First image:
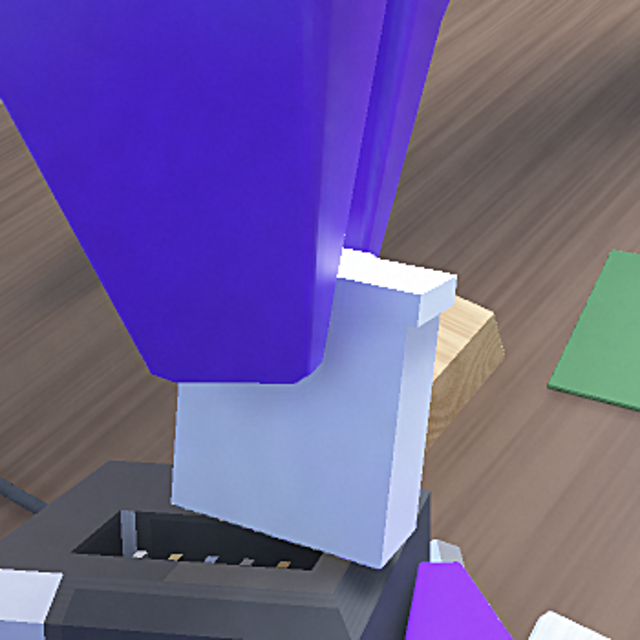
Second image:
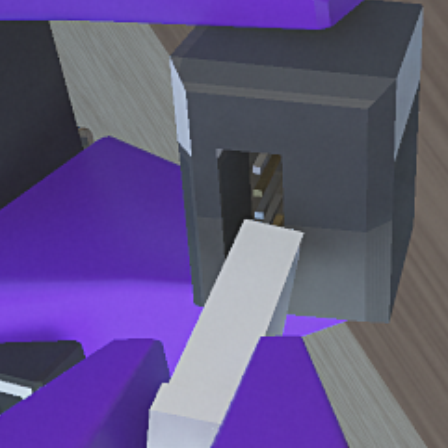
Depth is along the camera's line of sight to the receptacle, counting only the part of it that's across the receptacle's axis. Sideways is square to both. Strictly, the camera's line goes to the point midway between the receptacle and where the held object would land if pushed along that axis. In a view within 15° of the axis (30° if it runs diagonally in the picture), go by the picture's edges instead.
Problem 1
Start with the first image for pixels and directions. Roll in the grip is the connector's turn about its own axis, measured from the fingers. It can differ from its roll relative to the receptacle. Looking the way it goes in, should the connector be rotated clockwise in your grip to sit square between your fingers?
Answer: No

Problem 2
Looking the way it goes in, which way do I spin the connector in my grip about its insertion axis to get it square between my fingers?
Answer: Counterclockwise

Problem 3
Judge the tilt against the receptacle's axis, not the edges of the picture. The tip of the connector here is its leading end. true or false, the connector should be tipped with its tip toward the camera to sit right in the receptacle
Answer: true

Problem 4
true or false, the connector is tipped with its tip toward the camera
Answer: false

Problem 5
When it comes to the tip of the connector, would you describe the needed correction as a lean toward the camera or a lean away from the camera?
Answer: Toward

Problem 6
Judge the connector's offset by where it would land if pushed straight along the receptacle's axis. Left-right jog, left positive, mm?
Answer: 5 mm

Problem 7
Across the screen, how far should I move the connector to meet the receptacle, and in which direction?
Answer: 5 mm to the left

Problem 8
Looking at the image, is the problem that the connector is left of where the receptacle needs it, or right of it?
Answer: It's right of it.

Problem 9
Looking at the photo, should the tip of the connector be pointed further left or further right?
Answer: It should be pointed further right.

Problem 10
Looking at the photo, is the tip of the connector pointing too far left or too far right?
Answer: It's pointing too far left.

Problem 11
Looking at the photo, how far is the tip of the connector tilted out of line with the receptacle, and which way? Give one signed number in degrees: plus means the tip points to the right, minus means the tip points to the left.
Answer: -6°

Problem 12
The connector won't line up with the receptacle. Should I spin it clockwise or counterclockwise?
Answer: Spin it 11° counterclockwise.
